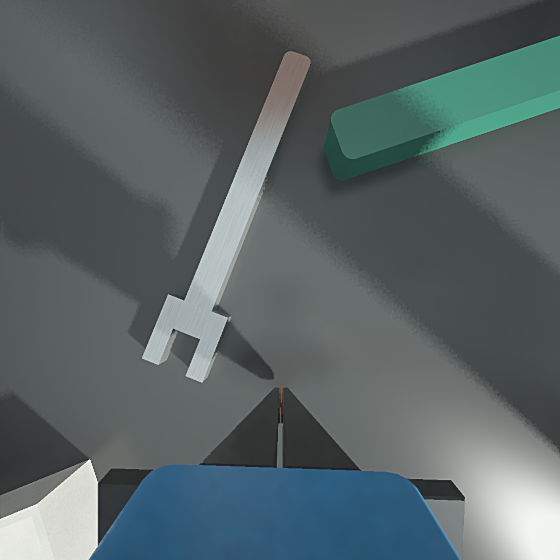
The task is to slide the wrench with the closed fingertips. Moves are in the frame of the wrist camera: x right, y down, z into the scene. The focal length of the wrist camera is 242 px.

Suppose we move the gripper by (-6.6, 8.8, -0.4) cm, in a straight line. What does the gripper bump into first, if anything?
Nothing
